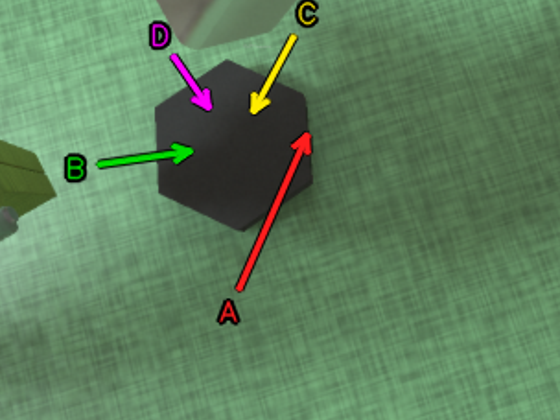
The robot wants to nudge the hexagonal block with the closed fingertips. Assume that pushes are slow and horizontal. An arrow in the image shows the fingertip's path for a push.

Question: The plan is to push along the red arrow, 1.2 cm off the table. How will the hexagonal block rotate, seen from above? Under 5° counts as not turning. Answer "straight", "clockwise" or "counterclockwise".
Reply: counterclockwise
